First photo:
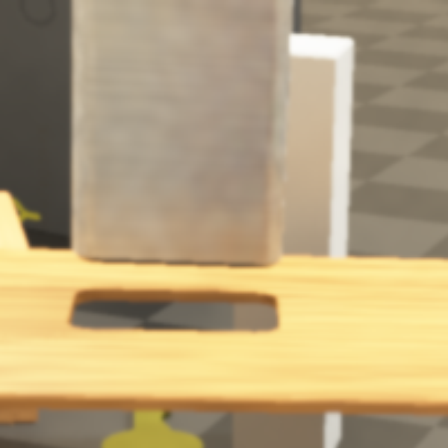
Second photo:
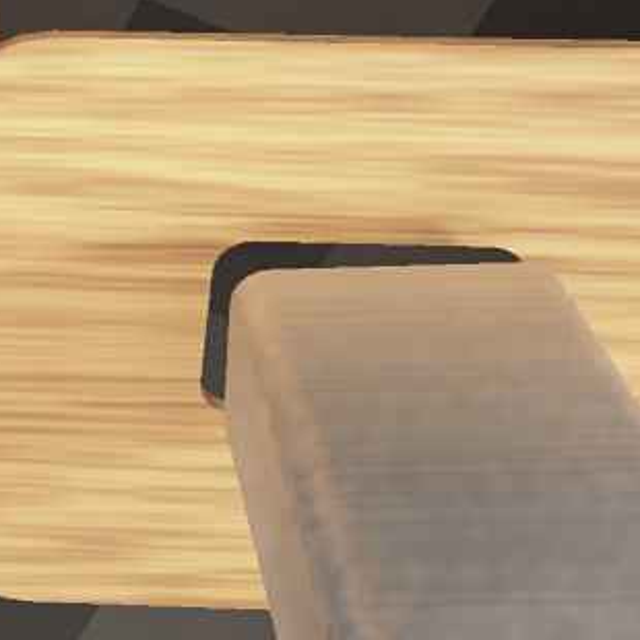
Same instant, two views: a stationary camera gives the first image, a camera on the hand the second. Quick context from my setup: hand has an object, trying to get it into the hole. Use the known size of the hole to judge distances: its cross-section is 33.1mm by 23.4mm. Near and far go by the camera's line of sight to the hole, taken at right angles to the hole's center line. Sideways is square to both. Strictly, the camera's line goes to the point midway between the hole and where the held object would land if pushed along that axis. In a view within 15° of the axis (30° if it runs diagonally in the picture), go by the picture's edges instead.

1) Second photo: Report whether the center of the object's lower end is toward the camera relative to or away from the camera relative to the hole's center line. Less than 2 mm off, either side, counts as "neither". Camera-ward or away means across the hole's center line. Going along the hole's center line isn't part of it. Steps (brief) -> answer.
The second photo: tip at [385, 351], hole at [358, 333]
The first photo: tip at [176, 249], hole at [175, 309]
Let g be the gap along the axis, d the offset away from the second photo's camera, and s the offset to the right in the second photo
s ≈ 1.9 mm
In the second photo it looks 2.4 mm out along the axis: 0.64 g + 0.77 d - 0.01 s = 2.4
In the first photo it looks 9.7 mm out along the axis: 0.96 g - 0.26 d + 0.11 s = 9.7
Solving: g = 8.8 mm, d = -4.1 mm
So: toward
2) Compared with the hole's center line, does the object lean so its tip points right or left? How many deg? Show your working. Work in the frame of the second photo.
Tip at [385, 351]
30 mm back along its center line: [483, 583]
If it were straight, that would be at [474, 583]
The difference has a component of 8.5 px right
At about 12.41 px/mm, that's 8.5 / 12.41 = 0.7 mm
Its rear end leans asin(0.7 / 30) = 1° that way, so its tip points left
So: 1 degree left
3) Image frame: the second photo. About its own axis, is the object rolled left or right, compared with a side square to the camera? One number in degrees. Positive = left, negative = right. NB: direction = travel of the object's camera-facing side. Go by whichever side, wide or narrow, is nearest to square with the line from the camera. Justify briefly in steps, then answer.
Across its tip, its midline runs from [236, 355] to [534, 347]
Square to the camera, that would run from [245, 399] to [530, 300]
So it's rolled about 23° right
So: -23
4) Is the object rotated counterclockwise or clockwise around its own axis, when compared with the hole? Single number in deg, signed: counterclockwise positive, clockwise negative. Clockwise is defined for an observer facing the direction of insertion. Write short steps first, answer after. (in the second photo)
Across its tip, its midline runs from [236, 355] to [534, 347]
Matched to the hole, that would run from [237, 349] to [533, 353]
So it's rolled about 3° counterclockwise
So: 3
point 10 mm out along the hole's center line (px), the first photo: [175, 248]
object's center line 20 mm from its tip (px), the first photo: [179, 124]
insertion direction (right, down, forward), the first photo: [-0.06, 0.92, 0.39]
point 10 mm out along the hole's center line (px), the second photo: [381, 394]
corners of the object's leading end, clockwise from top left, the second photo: [241, 273], [548, 264], [521, 425], [232, 432]
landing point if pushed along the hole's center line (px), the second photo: [364, 299]
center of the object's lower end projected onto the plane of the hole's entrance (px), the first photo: [176, 301]
